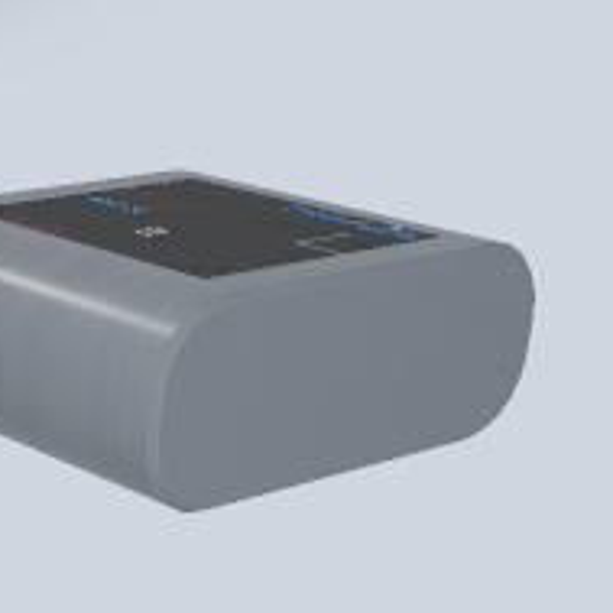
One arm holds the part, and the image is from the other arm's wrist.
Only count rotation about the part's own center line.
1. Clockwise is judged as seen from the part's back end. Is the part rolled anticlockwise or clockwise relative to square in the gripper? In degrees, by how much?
Clockwise, 13°

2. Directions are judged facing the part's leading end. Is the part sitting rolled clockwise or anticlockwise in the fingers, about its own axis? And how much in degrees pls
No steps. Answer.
Anticlockwise, 13°

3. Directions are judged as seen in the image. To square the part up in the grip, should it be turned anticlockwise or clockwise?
Clockwise
